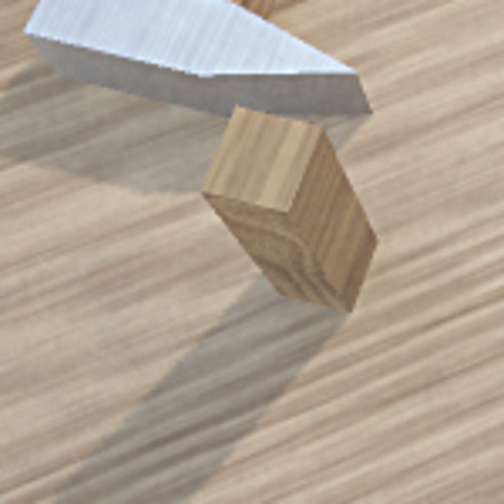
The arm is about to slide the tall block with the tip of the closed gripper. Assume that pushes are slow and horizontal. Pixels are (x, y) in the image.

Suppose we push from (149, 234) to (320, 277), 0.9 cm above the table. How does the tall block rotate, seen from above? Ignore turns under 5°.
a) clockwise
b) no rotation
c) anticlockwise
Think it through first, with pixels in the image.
In the image, it goes mostly right.
The center of mass is at (299, 218). Projected to the push's height, it's at (322, 256).
The push's line passes below the center of mass.
Pushing right, below the center of mass, turns it counterclockwise.
Answer: c
